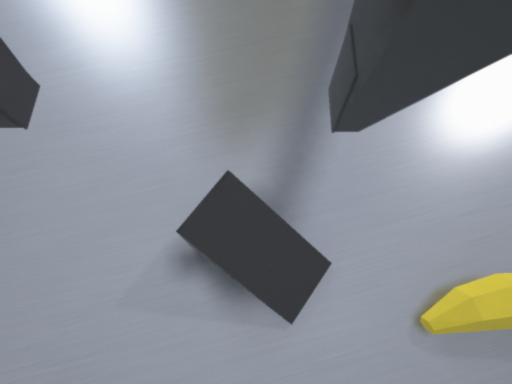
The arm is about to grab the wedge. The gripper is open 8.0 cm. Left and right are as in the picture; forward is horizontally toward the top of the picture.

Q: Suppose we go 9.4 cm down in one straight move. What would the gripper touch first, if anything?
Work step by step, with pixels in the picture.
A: Path of the gripper's tip: [181, 108] to [219, 210]
Height above the table: 11.6 cm to 2.2 cm
Nothing is in the way.
Answer: Nothing
